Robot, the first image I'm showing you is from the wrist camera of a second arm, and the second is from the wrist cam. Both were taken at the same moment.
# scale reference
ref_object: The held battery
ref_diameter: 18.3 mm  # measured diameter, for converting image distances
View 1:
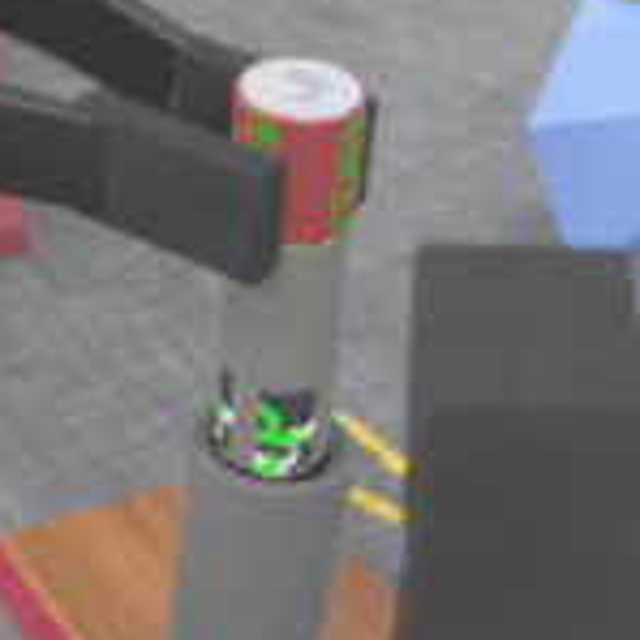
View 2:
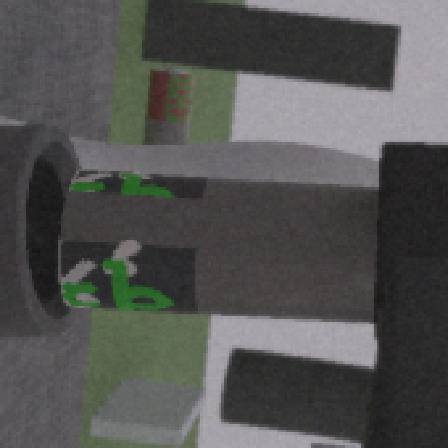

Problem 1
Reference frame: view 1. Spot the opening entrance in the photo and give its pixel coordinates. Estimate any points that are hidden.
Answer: [274, 439]
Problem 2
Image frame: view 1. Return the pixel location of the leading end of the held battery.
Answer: [272, 438]
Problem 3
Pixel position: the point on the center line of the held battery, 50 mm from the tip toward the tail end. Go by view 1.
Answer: [294, 179]
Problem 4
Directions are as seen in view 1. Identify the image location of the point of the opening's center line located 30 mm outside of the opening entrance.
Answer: [299, 283]
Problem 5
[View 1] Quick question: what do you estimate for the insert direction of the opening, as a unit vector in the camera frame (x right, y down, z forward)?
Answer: [-0.18, 0.84, 0.52]
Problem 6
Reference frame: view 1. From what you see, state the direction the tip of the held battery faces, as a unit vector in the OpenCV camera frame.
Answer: [-0.12, 0.78, 0.61]
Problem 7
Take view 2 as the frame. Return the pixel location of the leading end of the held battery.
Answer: [74, 238]
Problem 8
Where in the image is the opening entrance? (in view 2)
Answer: [58, 229]
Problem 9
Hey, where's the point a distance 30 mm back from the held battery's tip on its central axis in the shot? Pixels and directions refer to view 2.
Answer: [300, 250]
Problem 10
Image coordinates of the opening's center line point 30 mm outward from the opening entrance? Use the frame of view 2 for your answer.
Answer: [285, 219]
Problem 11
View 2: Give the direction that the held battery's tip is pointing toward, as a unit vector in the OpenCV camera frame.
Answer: [-1.00, -0.06, -0.05]
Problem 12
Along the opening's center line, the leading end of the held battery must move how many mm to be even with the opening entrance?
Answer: 1.6 mm
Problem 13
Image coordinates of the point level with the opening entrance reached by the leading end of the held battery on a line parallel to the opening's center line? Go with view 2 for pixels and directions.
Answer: [62, 238]
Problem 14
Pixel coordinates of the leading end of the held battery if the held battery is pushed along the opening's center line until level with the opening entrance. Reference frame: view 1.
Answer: [271, 446]
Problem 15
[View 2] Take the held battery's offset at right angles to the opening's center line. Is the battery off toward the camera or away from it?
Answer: away
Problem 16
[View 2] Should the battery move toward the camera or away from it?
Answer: toward
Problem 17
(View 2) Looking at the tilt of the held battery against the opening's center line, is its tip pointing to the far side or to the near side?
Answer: Near side
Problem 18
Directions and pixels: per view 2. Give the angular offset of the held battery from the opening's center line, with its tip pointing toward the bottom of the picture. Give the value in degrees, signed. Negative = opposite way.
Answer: -6
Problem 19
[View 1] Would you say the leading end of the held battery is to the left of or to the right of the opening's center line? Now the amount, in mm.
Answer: Left, 0.3 mm
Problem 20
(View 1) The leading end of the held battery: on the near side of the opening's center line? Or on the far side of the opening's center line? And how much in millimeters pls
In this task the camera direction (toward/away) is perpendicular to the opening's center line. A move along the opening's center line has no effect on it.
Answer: Near side, 2.0 mm
